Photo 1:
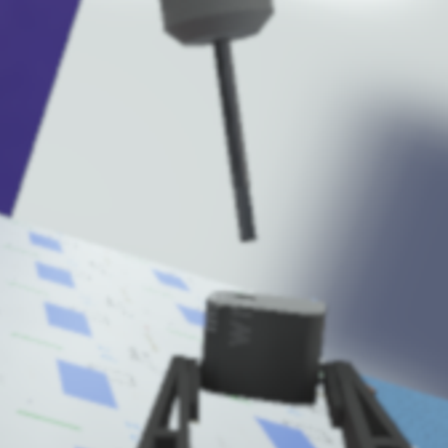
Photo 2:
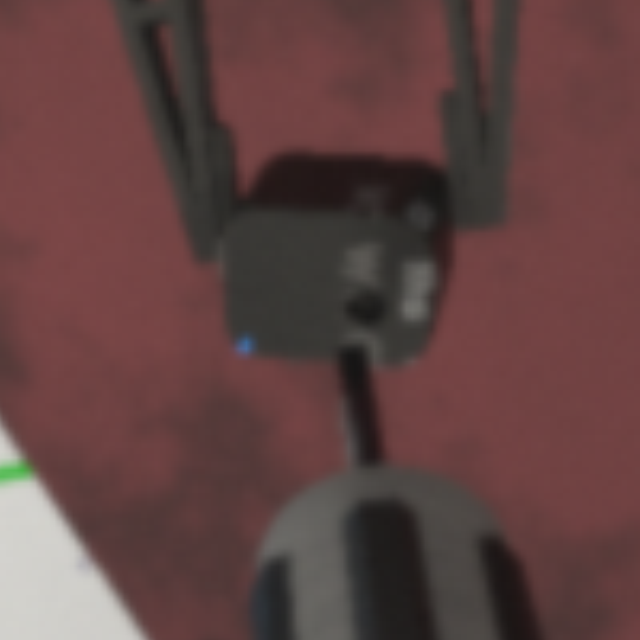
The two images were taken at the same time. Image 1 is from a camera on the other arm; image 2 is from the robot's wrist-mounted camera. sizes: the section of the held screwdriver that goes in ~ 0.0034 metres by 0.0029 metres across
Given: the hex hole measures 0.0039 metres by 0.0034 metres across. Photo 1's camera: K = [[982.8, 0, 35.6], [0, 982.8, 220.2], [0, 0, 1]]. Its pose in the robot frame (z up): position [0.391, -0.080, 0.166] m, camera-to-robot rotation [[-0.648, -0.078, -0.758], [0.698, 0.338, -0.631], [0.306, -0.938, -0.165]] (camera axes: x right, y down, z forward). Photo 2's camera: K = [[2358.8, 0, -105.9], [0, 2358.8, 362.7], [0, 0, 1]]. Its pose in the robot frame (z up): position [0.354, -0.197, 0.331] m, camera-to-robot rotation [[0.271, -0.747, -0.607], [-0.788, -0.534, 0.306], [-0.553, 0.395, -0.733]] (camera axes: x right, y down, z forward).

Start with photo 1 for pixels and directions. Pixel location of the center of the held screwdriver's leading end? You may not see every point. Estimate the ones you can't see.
(248, 241)
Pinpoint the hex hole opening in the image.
(244, 297)
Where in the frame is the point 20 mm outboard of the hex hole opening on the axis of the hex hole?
(254, 186)
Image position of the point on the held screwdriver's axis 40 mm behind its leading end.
(218, 20)
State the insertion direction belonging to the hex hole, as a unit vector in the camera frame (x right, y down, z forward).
[-0.06, 0.99, 0.10]
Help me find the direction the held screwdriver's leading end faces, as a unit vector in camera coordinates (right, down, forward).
[0.14, 0.99, 0.02]
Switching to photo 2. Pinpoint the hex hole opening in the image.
(367, 310)
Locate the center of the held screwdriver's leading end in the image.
(352, 356)
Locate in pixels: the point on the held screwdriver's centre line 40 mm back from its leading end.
(384, 578)
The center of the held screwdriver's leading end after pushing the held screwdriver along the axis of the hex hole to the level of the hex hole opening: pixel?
(369, 312)
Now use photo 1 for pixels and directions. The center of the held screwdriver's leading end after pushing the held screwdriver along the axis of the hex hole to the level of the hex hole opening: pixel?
(243, 296)
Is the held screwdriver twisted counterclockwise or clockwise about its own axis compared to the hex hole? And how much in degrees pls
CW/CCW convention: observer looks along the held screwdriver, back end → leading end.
Can't tell exactly from this view: probably between 32 degrees clockwise and 15 degrees counterclockwise. I'd look again from closer, or from another side.
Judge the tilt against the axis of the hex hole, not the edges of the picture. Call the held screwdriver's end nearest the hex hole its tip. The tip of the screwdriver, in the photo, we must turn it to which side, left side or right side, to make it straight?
left
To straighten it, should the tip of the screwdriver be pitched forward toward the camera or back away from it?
The tip should be pitched back away from the camera.
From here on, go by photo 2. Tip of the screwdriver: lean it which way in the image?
Right
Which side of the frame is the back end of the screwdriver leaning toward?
Right
